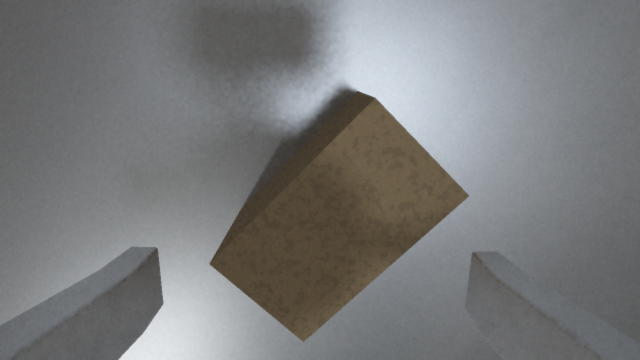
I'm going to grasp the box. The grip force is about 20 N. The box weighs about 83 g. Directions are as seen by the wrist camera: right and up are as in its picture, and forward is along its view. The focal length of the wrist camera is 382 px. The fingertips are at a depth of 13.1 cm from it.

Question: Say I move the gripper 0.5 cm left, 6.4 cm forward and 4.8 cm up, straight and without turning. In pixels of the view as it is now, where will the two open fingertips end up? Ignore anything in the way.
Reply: (202, 150) and (408, 153)

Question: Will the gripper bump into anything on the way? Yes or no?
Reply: Yes
